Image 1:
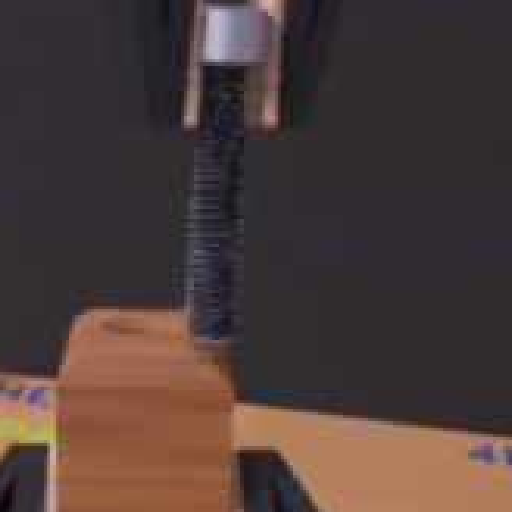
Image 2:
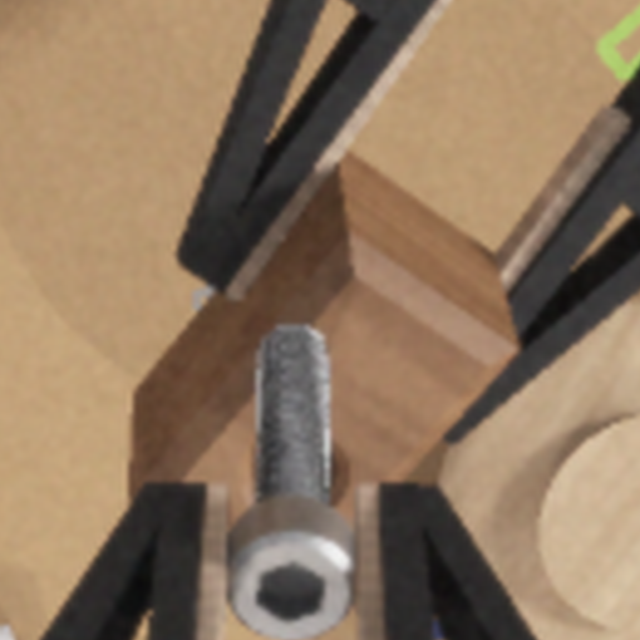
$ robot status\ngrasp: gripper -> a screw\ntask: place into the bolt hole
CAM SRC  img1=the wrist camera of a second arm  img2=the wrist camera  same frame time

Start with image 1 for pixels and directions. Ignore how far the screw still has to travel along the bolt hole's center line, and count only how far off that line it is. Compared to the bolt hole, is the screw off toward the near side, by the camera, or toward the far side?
Toward the near side, 9.6 mm.
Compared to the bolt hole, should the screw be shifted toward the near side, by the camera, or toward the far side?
Toward the far side, 9.6 mm.
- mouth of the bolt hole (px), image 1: (142, 326)
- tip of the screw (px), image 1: (210, 339)
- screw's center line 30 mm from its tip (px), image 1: (225, 59)
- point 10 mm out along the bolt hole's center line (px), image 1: (144, 241)
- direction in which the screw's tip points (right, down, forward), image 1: [-0.04, 0.97, 0.26]
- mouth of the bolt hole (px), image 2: (294, 476)
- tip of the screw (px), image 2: (293, 353)
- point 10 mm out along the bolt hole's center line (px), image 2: (298, 537)
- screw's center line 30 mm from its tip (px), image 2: (291, 551)
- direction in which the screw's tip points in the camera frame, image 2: [0.00, -0.53, 0.85]
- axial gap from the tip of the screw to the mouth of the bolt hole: 0.7 mm
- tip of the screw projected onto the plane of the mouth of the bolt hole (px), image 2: (292, 349)
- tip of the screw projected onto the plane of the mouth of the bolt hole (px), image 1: (210, 345)
